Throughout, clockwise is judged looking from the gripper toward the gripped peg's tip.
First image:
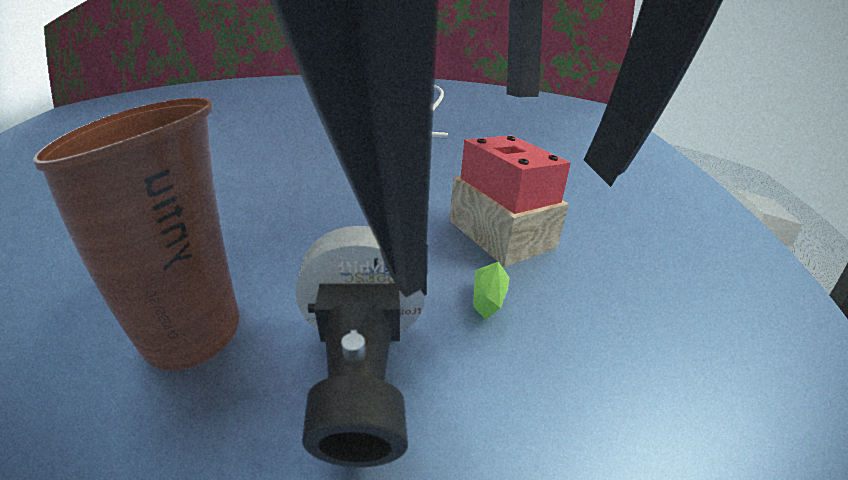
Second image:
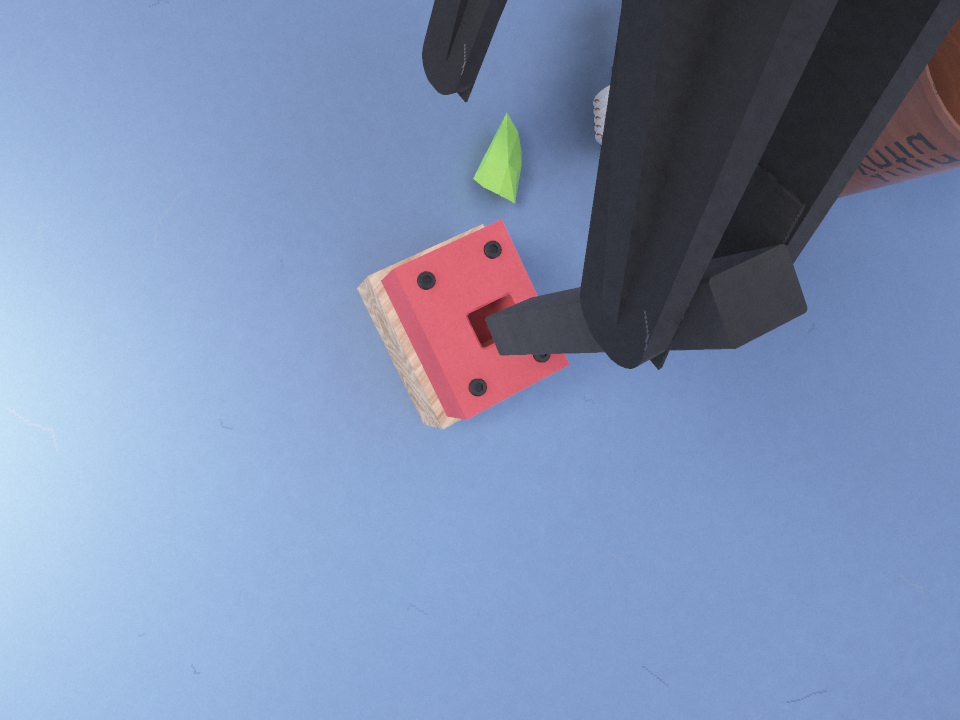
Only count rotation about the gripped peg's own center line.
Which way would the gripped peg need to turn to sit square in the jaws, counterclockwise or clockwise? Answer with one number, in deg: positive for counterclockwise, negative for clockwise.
3
